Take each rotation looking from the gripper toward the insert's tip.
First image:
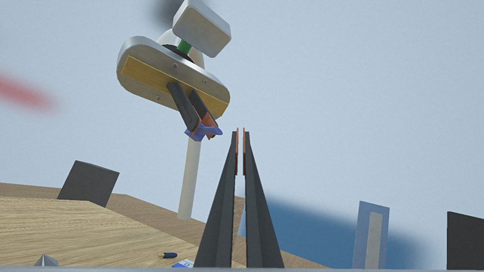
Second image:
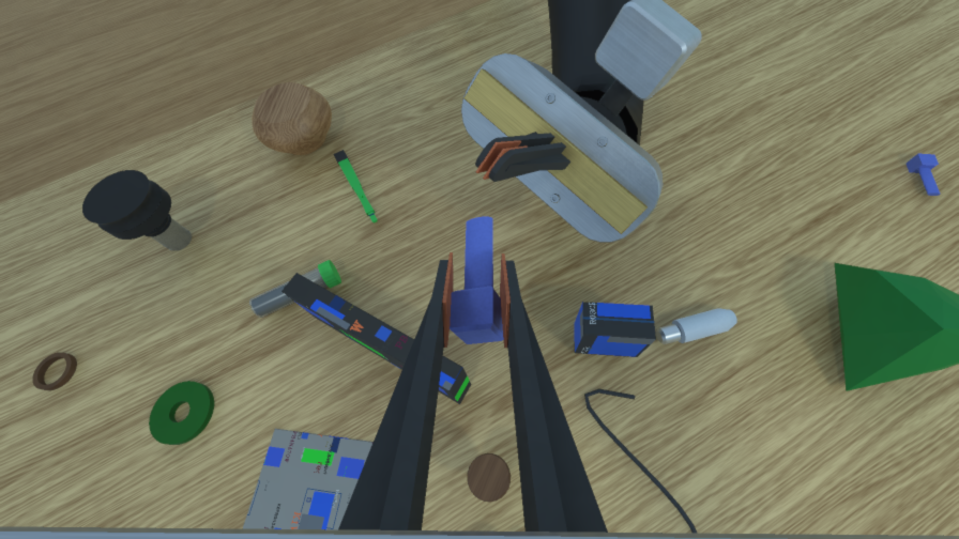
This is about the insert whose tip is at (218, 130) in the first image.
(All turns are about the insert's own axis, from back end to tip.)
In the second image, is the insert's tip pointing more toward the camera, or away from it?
Away

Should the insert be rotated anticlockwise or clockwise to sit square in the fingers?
Clockwise

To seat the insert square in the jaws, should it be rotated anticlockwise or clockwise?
Clockwise
